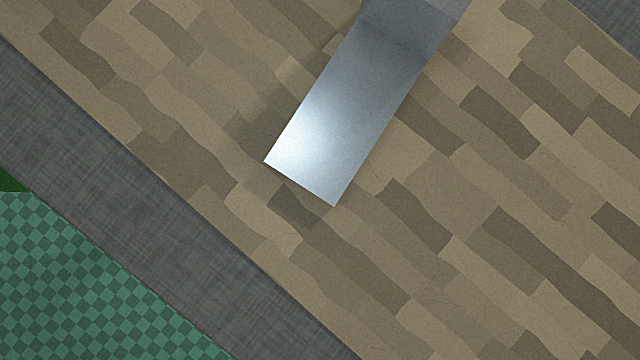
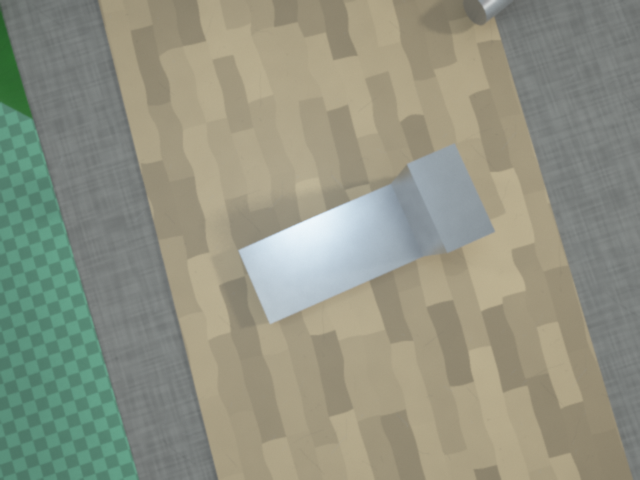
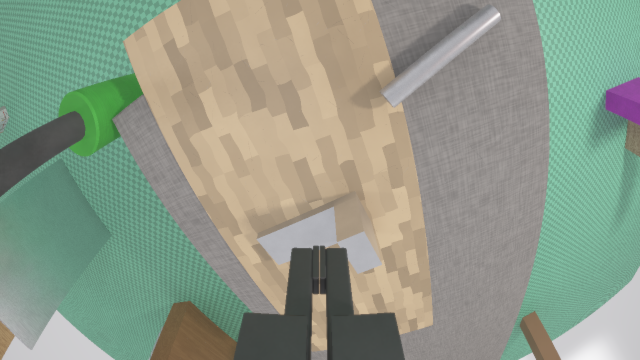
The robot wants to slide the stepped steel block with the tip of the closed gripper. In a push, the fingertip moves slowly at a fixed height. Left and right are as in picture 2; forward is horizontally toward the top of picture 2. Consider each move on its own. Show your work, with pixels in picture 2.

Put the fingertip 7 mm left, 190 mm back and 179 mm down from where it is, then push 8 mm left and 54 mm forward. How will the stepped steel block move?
Center of mass: [390, 226]
Path: [364, 337] to [351, 254]
Looking along the push, its line passes 25 mm left of the center of mass.
Pushing on the left turns it clockwise.
Answer: It slides, and turns clockwise by about 25° (seen from above).

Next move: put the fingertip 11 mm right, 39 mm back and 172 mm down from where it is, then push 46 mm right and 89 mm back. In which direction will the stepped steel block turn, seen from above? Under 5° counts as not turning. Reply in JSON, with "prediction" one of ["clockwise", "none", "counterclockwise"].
Center of mass: [390, 226]
Path: [391, 106] to [464, 242]
Looking along the push, its line passes 39 mm left of the center of mass.
Pushing on the left turns it clockwise.
Answer: {"prediction": "clockwise"}

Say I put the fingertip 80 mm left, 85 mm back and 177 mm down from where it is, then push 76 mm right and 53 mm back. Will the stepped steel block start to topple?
Center of mass: [390, 226]
Path: [252, 177] to [367, 257]
The push is 5 mm up, and the edge of the base is 30 mm past the center of mass.
Tipping takes table friction over about 6.0, and most tables have less.
Answer: No

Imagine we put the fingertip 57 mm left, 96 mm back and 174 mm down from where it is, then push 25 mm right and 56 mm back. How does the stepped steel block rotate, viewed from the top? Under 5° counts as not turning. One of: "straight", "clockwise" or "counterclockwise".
Center of mass: [390, 226]
Path: [287, 192] to [325, 278]
Looking along the push, its line passes 50 mm right of the center of mass.
Pushing on the right turns it counterclockwise.
Answer: counterclockwise

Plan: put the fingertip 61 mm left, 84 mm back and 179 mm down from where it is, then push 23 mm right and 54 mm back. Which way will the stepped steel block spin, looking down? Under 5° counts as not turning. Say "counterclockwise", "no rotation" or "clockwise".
Center of mass: [390, 226]
Path: [281, 175] to [316, 256]
Looking along the push, its line passes 49 mm right of the center of mass.
Pushing on the right turns it counterclockwise.
Answer: counterclockwise

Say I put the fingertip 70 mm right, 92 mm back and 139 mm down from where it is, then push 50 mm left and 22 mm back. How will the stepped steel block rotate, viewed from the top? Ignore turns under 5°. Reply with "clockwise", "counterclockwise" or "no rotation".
Center of mass: [390, 226]
Path: [500, 177] to [415, 214]
The line of the push goes through the center of mass.
That leaves almost no lever to turn it.
Answer: no rotation
